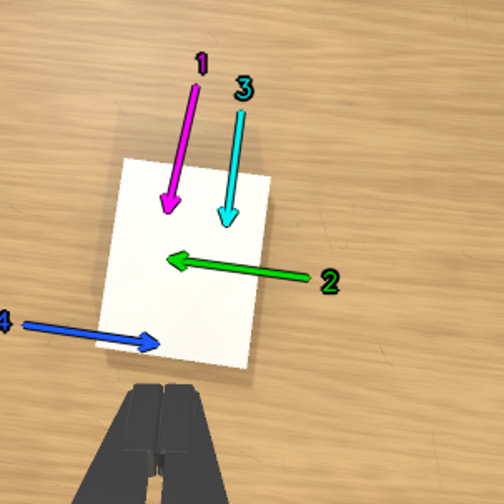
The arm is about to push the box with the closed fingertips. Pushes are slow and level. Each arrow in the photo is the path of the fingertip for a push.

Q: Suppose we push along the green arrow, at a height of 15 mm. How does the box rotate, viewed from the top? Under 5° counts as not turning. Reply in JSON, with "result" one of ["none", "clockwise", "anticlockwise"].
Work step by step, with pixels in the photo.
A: The push goes from (307, 278) to (171, 259).
In the photo, it goes mostly left.
The center of mass is at (184, 262).
The push's line passes through the center of mass.
Pushing left, through the center of mass, slides it with almost no turn.
Answer: {"result": "none"}
